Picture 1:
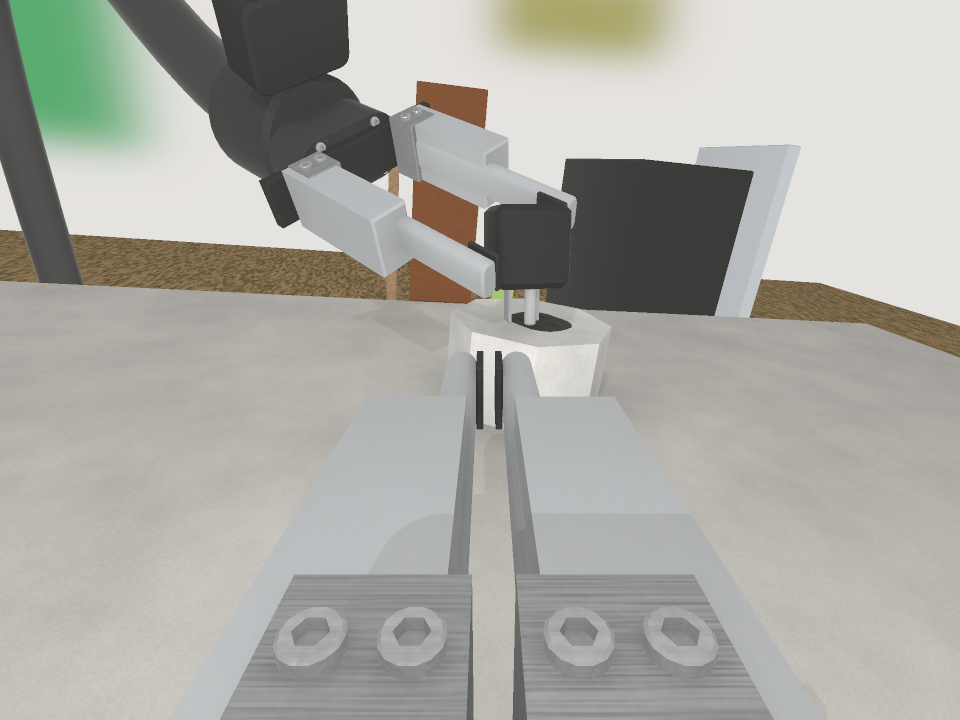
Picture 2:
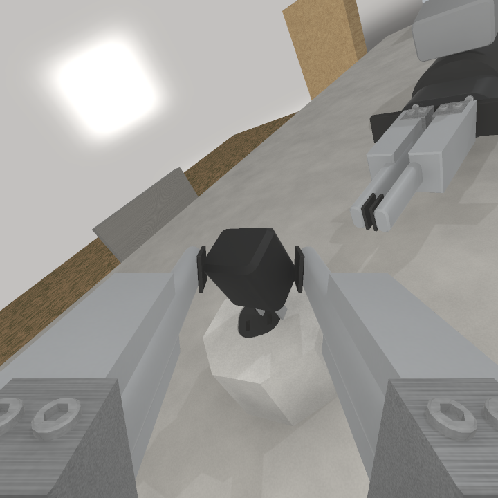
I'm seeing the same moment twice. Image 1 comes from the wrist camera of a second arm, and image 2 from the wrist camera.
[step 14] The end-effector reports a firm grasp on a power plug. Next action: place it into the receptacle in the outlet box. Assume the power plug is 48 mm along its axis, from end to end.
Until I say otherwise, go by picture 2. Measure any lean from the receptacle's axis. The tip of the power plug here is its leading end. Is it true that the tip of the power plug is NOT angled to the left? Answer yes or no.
yes

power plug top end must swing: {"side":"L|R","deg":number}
{"side":"R","deg":5}

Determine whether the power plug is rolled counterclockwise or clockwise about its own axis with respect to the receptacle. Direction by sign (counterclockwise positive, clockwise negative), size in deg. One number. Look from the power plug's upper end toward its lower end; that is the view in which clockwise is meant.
-30

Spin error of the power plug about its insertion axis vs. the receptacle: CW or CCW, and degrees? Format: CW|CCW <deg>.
CW 30

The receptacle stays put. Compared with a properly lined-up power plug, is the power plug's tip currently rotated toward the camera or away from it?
The tip is rotated 8° away from the camera.

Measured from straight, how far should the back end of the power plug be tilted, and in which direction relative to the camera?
8°, away from the camera
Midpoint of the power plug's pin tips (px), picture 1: (525, 322)
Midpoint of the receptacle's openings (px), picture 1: (539, 320)
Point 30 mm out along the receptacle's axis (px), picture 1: (548, 254)
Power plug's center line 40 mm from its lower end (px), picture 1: (526, 227)
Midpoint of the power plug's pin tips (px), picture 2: (277, 304)
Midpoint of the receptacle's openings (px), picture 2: (258, 315)
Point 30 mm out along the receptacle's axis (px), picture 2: (233, 276)
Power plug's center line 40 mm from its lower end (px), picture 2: (243, 258)
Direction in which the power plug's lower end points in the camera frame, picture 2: [0.46, 0.65, 0.60]
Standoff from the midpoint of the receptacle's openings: 1.7 mm
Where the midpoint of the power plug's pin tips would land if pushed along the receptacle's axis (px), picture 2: (278, 306)
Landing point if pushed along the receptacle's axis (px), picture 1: (524, 326)
